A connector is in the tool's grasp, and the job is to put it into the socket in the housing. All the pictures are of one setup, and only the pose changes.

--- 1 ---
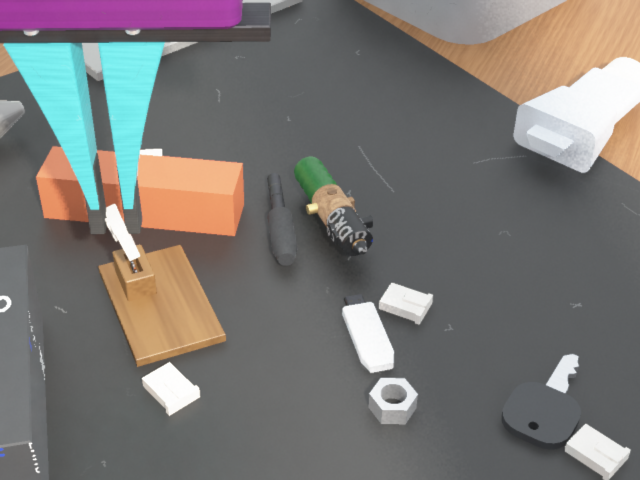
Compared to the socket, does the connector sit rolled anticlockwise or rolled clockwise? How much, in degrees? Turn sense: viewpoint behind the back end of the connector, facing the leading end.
Clockwise, 0.1°

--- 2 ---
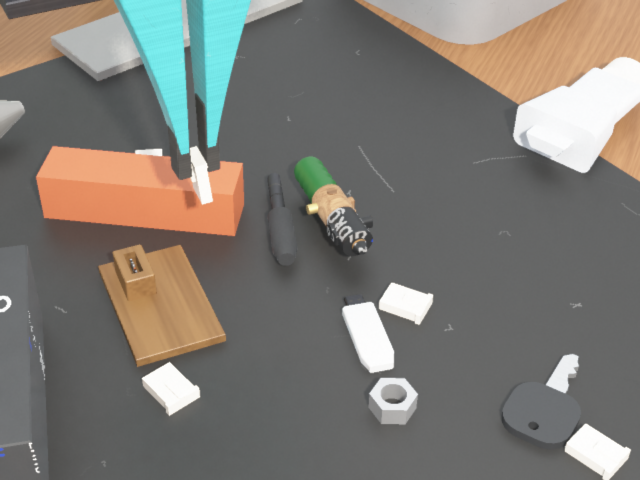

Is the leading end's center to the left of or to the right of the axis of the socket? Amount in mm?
Right, 31.6 mm

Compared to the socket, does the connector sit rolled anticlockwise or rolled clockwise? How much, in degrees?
Clockwise, 1.5°

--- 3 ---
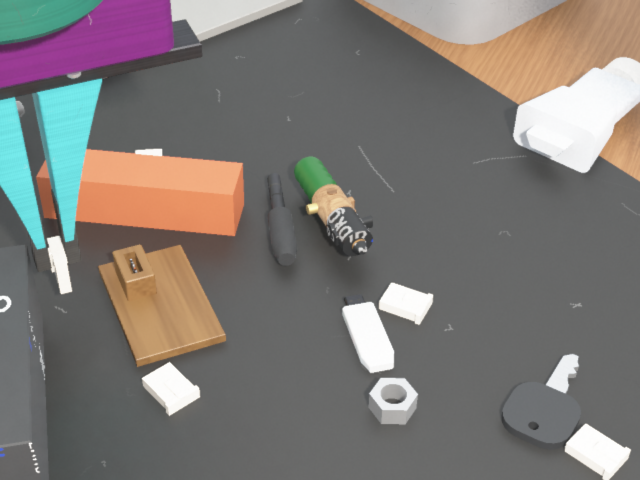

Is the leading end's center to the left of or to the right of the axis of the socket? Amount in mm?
Left, 29.5 mm

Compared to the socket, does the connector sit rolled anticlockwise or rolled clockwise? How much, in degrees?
Clockwise, 1.8°

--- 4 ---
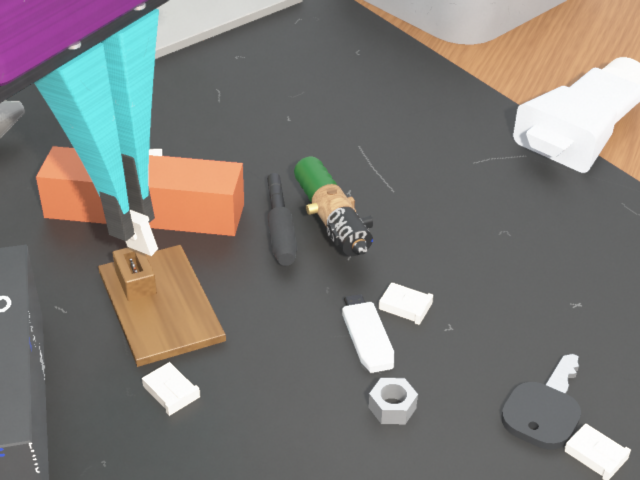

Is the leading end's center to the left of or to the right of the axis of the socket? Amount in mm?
Right, 4.7 mm

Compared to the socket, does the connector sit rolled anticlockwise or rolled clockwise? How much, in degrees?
Anticlockwise, 33.6°

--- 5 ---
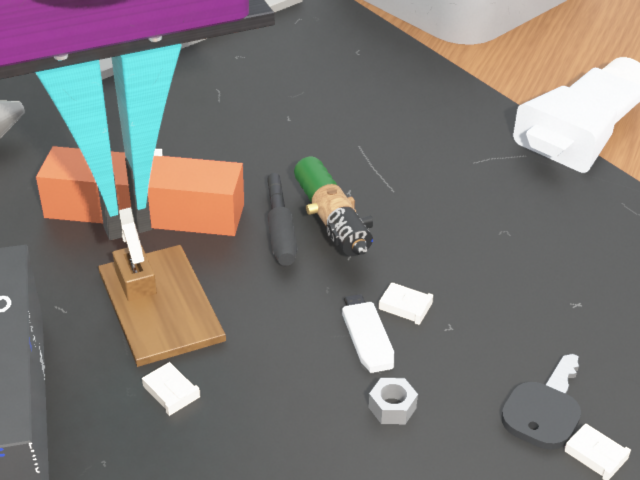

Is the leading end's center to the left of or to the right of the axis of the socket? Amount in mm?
Right, 2.1 mm

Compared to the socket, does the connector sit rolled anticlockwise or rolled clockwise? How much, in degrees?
Clockwise, 8.8°

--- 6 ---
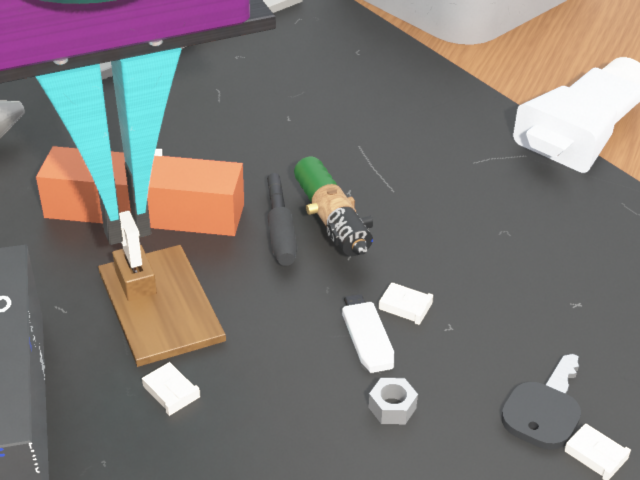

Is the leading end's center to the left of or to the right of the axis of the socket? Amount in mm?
0.0 mm

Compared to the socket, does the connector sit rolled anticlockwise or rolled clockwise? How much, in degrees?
0.0°

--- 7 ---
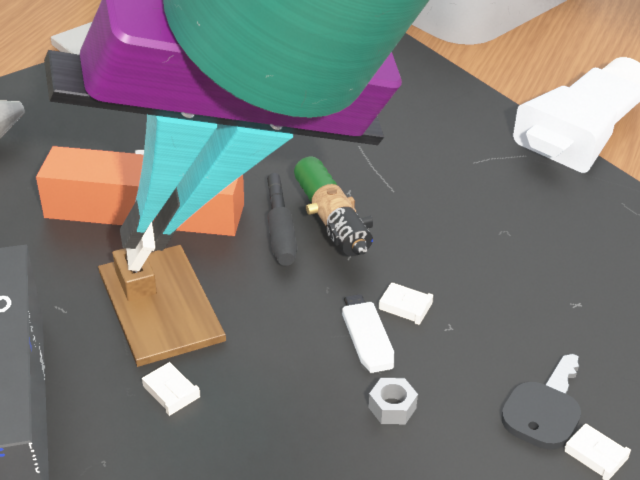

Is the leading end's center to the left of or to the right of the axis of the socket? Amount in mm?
Left, 0.2 mm

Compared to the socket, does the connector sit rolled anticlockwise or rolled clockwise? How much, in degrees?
Clockwise, 8.7°

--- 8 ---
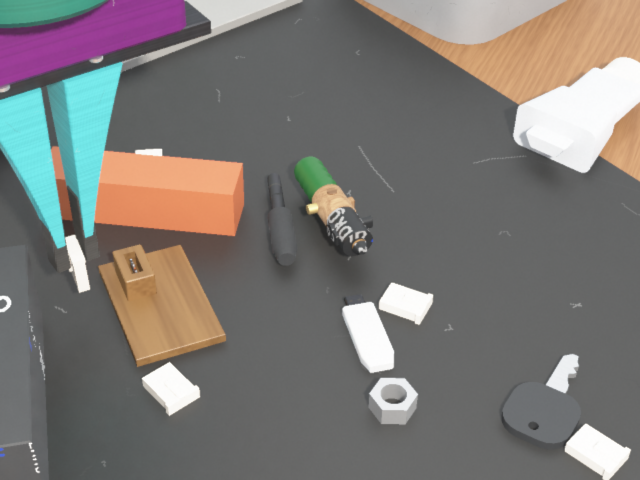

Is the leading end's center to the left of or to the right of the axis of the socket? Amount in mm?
Left, 22.5 mm

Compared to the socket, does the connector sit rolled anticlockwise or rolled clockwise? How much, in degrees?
Anticlockwise, 1.2°
